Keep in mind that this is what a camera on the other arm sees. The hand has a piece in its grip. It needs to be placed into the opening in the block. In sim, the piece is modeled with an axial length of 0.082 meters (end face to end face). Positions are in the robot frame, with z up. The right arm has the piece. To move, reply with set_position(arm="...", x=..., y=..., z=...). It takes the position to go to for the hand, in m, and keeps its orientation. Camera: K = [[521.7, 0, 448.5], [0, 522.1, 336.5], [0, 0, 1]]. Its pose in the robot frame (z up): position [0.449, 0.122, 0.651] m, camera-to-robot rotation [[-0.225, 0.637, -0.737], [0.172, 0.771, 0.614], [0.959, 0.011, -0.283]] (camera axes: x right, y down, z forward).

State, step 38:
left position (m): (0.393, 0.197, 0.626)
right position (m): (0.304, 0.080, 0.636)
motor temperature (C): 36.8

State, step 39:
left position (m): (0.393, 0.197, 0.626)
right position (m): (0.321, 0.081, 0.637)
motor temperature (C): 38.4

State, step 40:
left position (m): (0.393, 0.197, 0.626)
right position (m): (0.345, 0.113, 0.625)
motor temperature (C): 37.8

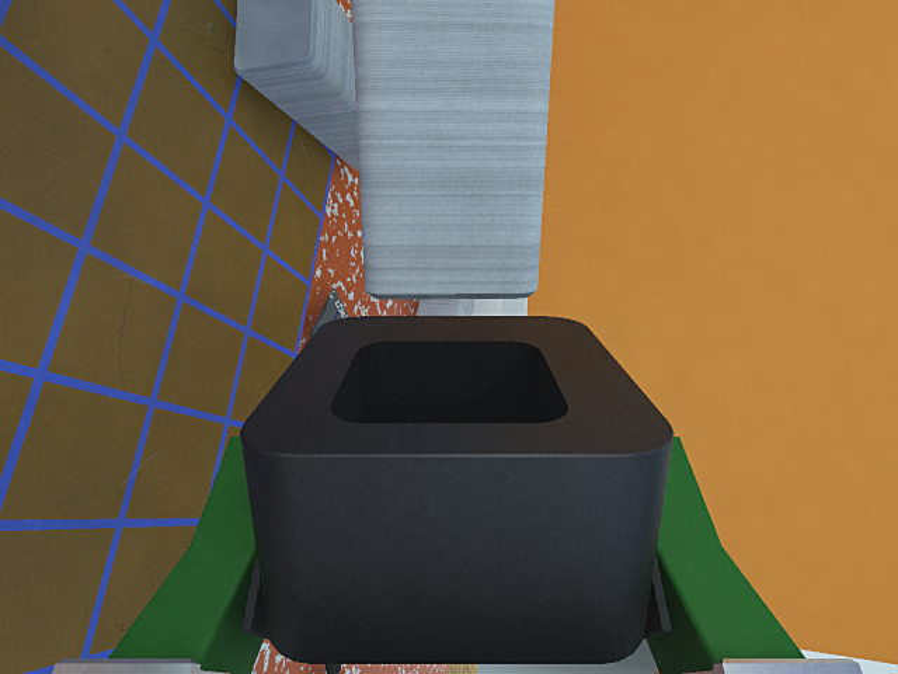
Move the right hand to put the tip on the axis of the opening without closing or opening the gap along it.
set_position(arm="right", x=0.362, y=0.106, z=0.630)
